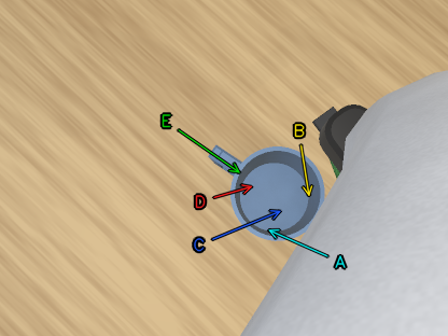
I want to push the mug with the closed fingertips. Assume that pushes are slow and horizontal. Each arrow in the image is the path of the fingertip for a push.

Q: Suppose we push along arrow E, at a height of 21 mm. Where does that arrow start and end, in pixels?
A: From (178, 130) to (238, 172)

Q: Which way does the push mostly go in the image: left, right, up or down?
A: right

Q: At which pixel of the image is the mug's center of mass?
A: (269, 191)

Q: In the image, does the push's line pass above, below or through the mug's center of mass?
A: Through it

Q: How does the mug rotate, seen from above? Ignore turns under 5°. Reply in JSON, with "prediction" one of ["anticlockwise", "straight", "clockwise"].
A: {"prediction": "straight"}
